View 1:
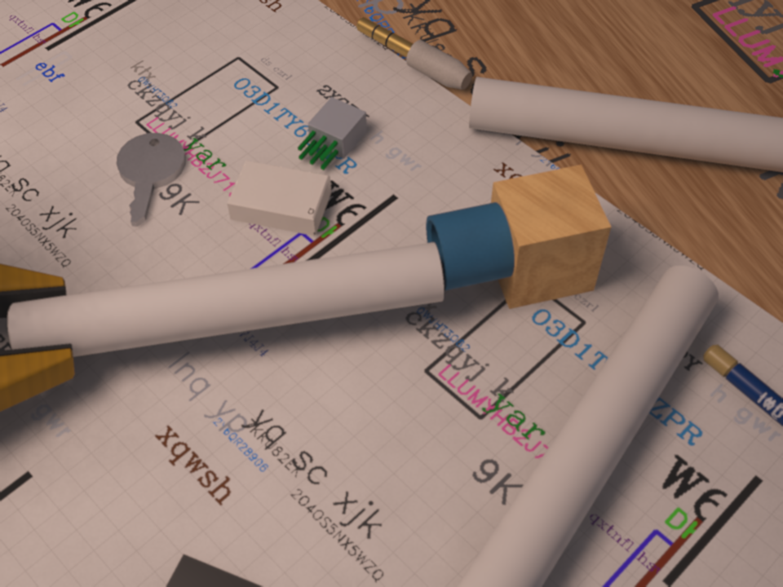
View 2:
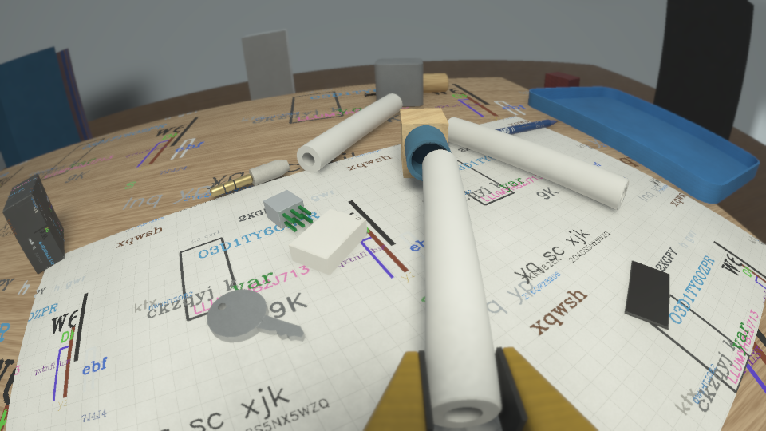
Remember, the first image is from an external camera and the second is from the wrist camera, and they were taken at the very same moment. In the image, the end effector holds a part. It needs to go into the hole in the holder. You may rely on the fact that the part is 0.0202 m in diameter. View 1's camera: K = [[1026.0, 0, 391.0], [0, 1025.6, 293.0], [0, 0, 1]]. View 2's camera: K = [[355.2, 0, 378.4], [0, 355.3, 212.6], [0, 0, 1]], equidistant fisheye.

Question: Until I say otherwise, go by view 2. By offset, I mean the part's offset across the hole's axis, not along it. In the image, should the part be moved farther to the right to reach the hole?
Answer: No
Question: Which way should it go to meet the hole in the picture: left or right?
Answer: Left
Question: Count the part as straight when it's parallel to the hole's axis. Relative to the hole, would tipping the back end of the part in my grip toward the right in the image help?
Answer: Yes
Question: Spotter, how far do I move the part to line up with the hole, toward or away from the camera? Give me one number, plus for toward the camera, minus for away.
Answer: +4.1 mm
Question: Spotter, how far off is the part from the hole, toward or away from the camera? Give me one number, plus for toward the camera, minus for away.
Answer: -4.1 mm
